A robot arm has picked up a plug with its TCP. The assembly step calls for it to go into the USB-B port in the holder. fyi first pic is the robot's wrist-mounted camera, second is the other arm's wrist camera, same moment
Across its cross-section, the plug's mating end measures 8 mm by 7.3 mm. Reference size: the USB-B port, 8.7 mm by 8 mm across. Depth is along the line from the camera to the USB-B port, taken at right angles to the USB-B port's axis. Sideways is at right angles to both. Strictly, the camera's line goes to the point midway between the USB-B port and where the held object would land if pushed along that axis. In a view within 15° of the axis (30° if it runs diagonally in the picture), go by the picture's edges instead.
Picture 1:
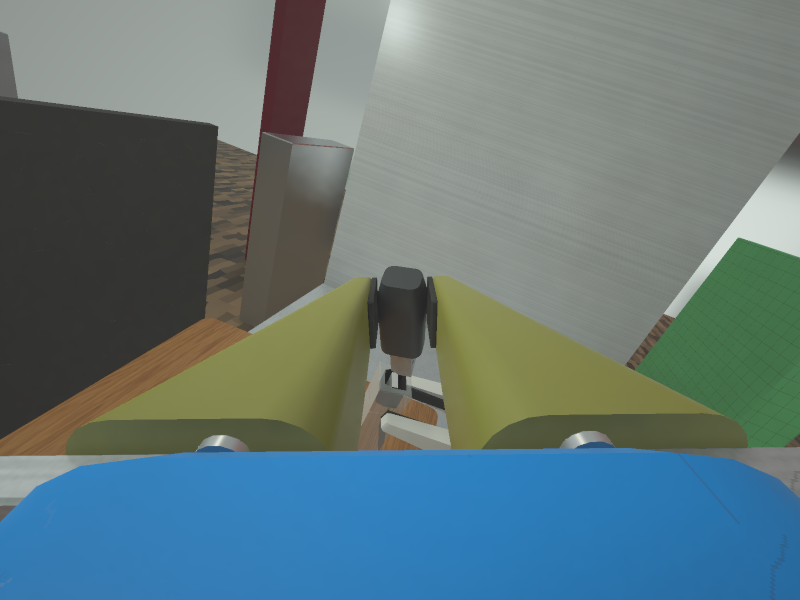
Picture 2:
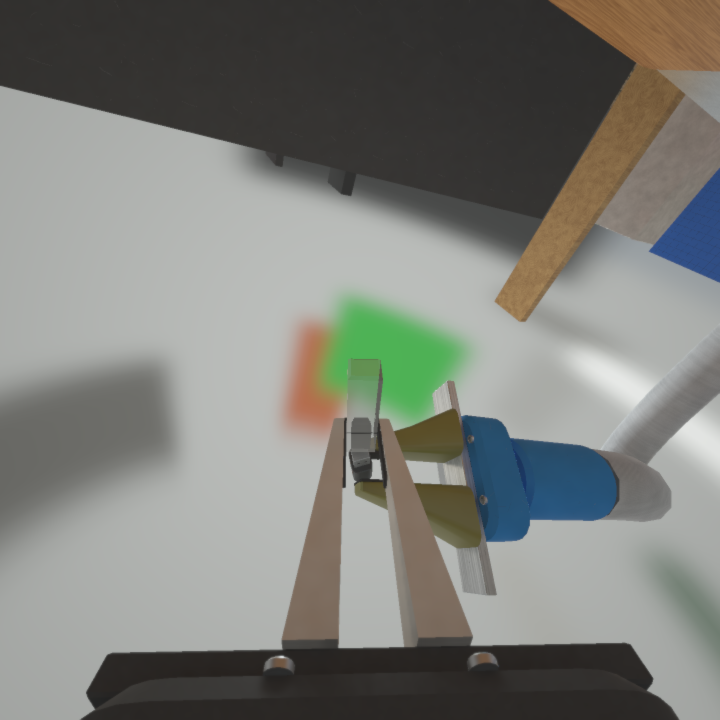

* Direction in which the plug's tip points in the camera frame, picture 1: [0.01, 0.71, 0.71]
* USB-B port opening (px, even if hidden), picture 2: [360, 441]
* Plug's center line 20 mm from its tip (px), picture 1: [402, 327]
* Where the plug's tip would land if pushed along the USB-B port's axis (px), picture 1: [396, 379]
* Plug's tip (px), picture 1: [403, 365]
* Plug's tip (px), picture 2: [359, 452]
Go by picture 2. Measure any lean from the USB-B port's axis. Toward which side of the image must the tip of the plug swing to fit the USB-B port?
Right
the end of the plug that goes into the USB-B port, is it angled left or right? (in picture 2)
left
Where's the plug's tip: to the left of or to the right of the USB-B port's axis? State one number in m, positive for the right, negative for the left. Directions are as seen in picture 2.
0.000
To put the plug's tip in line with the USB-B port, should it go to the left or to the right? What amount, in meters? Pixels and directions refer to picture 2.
0.000 m
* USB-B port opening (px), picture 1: [395, 378]
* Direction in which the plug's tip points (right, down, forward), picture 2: [-0.02, -0.53, -0.85]
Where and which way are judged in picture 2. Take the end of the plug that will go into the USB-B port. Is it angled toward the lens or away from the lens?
Toward the lens
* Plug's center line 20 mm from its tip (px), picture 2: [360, 462]
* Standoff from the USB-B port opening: 0.008 m
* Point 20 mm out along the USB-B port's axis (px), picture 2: [358, 466]
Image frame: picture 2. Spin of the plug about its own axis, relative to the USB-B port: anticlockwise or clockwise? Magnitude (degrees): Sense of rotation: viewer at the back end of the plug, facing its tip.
14° clockwise
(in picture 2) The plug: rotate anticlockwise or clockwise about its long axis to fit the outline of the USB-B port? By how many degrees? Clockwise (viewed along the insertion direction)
14° anticlockwise
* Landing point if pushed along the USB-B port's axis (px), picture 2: [360, 441]
